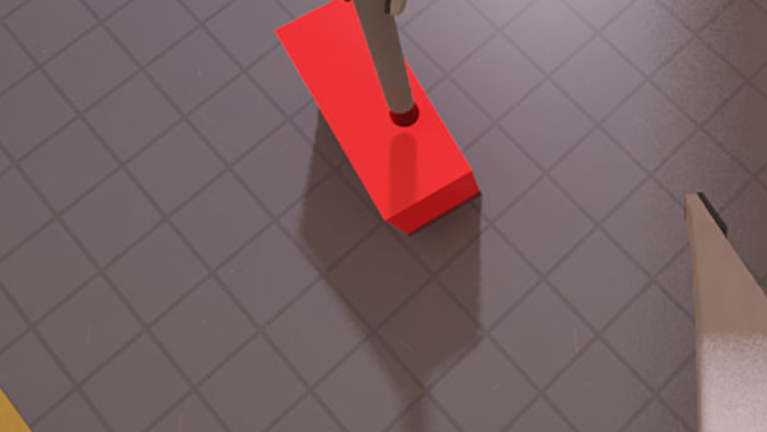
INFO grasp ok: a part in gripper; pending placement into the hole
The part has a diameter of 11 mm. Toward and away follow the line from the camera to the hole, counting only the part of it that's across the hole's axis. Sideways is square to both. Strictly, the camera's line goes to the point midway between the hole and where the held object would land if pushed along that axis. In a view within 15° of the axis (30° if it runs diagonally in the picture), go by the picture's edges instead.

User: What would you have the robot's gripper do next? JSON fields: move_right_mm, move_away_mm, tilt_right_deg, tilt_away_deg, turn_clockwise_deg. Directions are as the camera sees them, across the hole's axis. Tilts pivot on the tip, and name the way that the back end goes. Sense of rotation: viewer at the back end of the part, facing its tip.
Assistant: {"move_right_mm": -1.1, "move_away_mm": -1.1, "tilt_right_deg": -8, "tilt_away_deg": -6, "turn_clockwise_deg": 0}
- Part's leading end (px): (400, 101)
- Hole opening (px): (404, 113)
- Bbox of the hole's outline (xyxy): [389, 98, 419, 127]
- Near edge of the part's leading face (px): (406, 111)
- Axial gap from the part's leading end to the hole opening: 11.0 mm
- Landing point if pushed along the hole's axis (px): (405, 109)
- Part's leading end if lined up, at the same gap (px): (399, 104)
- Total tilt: 9.7 degrees
